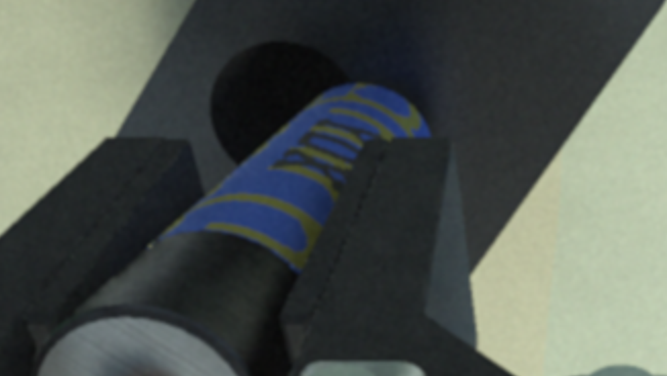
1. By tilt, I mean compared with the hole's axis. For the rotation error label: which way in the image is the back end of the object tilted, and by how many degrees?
Left, 3°

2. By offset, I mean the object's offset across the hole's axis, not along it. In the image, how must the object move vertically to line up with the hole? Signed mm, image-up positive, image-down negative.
+3 mm

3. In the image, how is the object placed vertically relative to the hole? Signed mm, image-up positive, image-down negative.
-3 mm

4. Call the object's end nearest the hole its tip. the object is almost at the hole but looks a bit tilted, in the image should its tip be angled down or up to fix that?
its tip should be angled down.

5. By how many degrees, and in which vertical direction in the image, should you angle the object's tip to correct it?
3° down

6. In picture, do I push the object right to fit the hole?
No

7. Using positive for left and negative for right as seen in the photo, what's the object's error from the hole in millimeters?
-9 mm
